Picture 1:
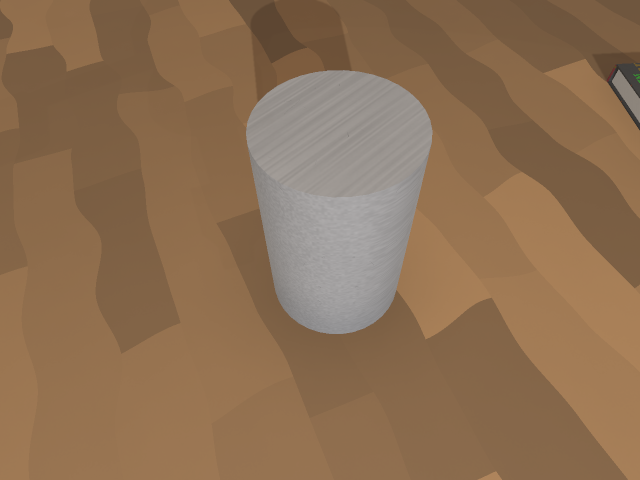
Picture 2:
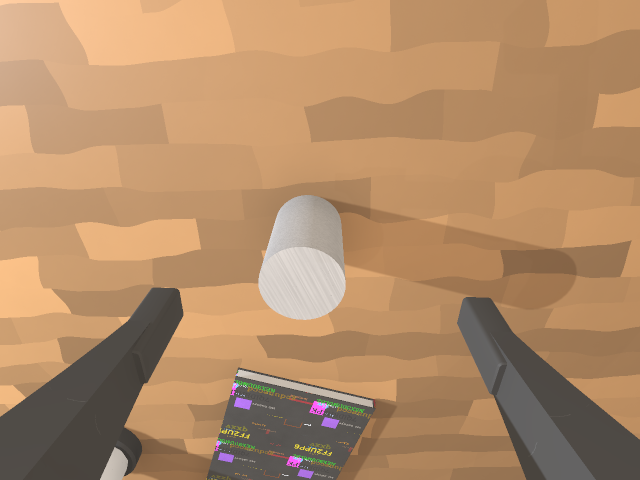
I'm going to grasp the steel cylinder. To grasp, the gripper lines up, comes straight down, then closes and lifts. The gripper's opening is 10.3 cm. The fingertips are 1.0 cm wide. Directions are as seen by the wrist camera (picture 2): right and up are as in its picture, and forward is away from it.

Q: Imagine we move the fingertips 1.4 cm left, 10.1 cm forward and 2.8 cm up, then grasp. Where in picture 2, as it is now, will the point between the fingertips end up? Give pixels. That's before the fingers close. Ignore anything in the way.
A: [298, 234]

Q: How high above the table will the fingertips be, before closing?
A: 8.5 cm

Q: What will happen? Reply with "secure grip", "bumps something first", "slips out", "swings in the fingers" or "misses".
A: slips out

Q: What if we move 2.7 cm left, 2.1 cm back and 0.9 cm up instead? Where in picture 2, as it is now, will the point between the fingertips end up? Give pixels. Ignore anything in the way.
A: [235, 291]

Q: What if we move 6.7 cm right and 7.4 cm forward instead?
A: [438, 283]
